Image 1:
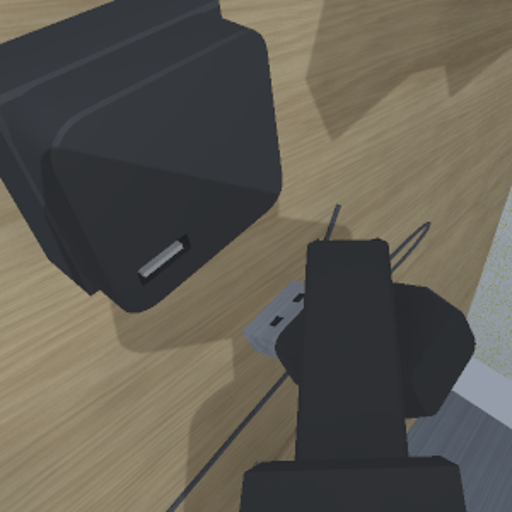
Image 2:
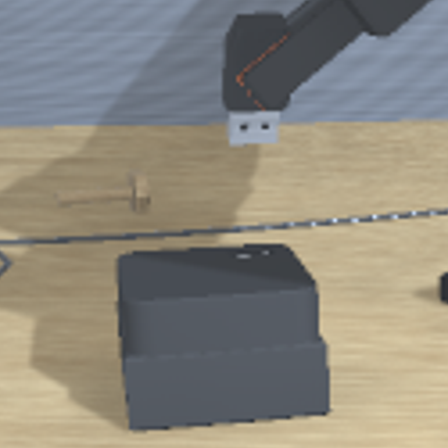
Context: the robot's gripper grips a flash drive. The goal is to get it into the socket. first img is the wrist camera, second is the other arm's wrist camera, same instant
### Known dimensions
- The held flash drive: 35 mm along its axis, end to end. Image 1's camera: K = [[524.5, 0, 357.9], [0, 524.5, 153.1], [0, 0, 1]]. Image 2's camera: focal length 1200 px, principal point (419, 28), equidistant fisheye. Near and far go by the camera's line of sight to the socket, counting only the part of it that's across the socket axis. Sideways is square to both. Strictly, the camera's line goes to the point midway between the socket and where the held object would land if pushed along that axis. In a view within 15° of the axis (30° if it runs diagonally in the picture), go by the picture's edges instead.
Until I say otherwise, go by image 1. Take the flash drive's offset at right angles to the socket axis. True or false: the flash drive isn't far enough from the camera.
True

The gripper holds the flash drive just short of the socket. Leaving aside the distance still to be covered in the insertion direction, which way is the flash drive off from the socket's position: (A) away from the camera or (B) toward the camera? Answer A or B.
B

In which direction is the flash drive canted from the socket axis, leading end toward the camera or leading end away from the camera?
away

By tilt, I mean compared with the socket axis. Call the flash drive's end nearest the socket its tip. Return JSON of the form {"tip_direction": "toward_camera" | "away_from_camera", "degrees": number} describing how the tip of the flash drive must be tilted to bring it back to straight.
{"tip_direction": "toward_camera", "degrees": 29.9}

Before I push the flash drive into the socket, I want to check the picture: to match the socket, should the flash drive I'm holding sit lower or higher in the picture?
lower

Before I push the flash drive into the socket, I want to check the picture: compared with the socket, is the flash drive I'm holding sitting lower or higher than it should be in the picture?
higher

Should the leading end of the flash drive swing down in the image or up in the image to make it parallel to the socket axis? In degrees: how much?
up, 10.3°
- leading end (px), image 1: (273, 314)
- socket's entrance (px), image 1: (165, 259)
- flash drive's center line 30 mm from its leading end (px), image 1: (410, 351)
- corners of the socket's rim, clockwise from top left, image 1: (136, 271), (186, 232), (191, 248), (142, 287)
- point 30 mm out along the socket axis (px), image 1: (273, 338)
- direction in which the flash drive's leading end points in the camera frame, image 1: [-0.68, 0.07, 0.73]
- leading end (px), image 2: (252, 138)
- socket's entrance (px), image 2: (251, 252)
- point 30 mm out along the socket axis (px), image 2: (246, 139)
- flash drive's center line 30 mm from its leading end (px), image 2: (259, 40)
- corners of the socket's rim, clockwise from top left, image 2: (227, 252), (273, 249), (276, 253), (229, 256)
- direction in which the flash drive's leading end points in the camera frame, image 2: [-0.14, 0.82, 0.55]
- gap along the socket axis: 32 mm
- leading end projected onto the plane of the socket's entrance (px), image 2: (257, 261)
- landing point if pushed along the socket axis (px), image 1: (153, 230)

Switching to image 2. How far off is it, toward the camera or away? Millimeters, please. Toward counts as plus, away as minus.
+9 mm

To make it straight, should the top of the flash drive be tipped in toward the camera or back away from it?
It should be tipped 31.2 degrees back away from the camera.
